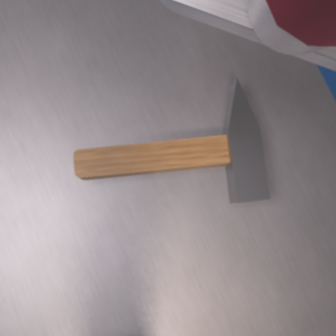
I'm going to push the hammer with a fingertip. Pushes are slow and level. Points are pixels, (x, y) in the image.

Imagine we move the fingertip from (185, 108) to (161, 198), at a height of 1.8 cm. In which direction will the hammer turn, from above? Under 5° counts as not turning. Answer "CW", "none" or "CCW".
CCW
